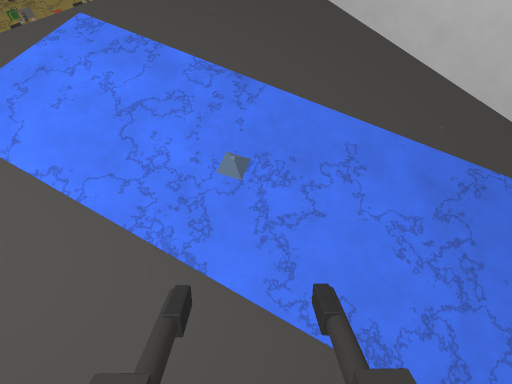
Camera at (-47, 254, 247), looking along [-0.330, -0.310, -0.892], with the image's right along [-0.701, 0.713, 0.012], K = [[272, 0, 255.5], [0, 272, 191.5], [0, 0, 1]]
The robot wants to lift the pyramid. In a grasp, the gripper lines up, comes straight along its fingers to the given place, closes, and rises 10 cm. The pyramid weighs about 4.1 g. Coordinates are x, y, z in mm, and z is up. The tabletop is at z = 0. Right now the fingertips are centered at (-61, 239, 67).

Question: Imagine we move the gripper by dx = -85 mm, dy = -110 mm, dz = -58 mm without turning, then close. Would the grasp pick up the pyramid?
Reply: No.

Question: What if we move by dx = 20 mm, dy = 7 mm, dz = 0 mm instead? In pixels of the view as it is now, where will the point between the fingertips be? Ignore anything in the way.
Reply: (235, 328)

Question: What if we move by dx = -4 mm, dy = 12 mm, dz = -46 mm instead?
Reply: (266, 309)

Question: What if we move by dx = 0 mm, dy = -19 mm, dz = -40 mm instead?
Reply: (234, 282)

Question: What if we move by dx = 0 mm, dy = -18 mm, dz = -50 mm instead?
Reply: (236, 285)

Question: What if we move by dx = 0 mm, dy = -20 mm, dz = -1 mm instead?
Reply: (229, 271)

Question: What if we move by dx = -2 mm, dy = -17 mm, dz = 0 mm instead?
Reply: (235, 271)

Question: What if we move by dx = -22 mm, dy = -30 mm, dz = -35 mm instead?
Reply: (245, 250)
